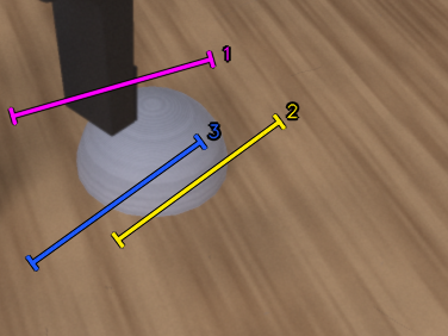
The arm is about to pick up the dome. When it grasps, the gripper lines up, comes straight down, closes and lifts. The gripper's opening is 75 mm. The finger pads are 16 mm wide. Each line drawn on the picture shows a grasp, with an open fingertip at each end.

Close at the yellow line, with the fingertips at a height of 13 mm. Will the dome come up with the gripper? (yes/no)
no
